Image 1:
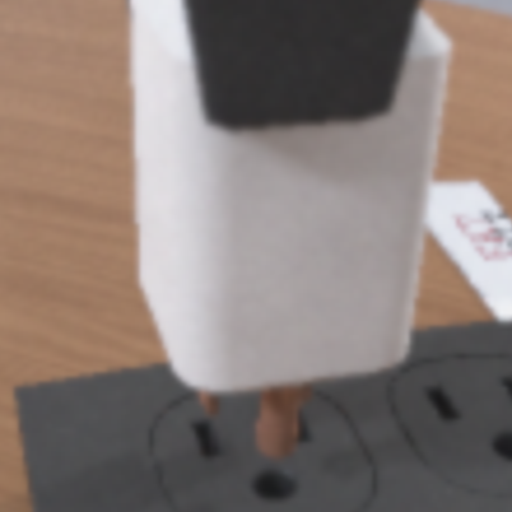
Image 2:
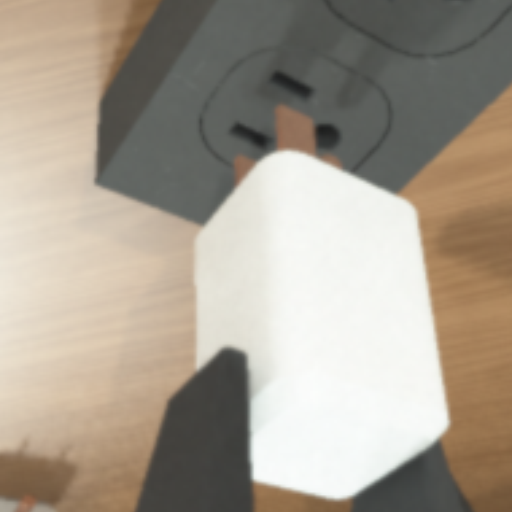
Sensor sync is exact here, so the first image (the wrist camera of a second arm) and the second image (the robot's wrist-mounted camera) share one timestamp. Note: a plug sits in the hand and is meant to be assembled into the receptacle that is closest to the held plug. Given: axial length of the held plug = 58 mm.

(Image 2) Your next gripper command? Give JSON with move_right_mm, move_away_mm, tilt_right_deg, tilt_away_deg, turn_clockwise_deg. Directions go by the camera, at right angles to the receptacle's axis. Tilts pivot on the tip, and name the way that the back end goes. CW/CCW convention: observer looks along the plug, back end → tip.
{"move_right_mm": 0.0, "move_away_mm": 0.1, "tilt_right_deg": 0, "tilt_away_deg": 0, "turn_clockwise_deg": 0}
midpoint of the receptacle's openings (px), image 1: (261, 455)
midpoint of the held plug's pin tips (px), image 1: (263, 419)
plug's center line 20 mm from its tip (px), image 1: (270, 292)
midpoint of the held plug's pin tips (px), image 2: (298, 150)
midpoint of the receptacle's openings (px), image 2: (296, 124)
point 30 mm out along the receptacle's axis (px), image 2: (307, 262)
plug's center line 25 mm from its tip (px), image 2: (308, 267)
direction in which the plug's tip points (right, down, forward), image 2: [-0.07, -0.88, 0.46]
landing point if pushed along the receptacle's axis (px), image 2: (296, 124)
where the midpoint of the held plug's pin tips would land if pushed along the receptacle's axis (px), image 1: (262, 454)
